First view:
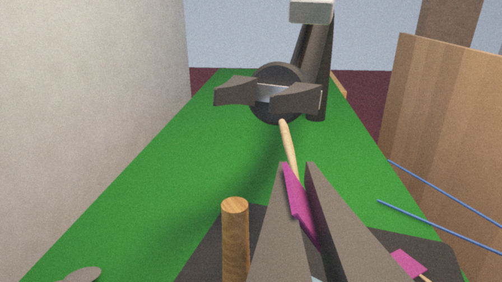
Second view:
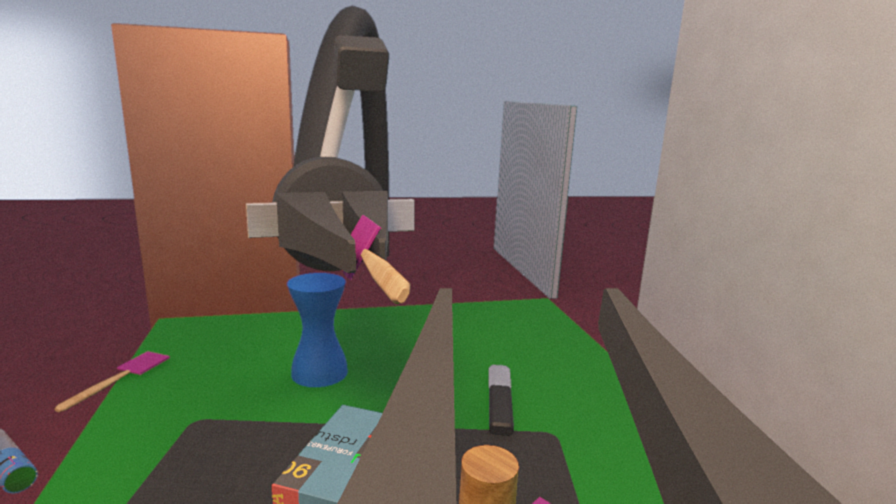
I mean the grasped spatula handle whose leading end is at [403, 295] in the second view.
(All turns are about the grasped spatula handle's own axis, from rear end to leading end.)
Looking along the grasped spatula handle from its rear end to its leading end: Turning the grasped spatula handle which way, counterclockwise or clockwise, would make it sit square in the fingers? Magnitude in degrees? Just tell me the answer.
Clockwise, 31°
